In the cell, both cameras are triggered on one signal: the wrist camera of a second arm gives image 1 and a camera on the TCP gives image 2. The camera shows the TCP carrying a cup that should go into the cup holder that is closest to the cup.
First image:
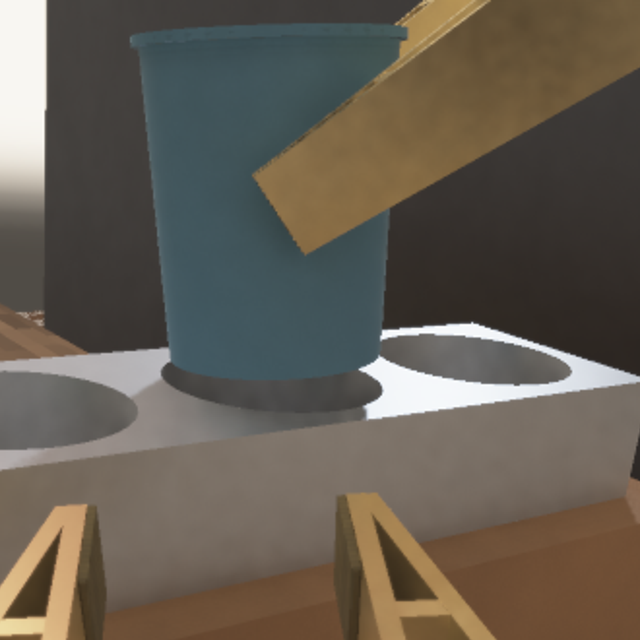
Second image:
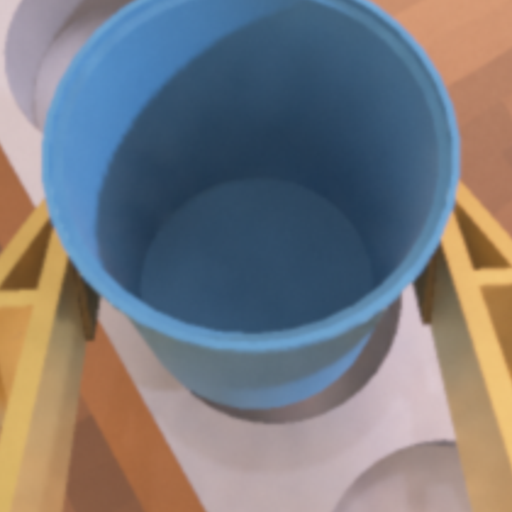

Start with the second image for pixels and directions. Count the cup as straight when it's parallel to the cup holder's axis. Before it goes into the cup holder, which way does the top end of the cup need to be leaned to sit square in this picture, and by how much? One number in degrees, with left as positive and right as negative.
2°
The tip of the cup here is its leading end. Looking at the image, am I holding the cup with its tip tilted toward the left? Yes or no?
Yes
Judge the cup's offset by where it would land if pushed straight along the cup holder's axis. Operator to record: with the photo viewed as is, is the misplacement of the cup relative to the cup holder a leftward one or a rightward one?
Leftward
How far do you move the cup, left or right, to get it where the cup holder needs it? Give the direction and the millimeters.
3 mm right
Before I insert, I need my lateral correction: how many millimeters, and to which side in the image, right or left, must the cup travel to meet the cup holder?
3 mm, right
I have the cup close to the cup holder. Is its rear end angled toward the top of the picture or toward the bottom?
Top
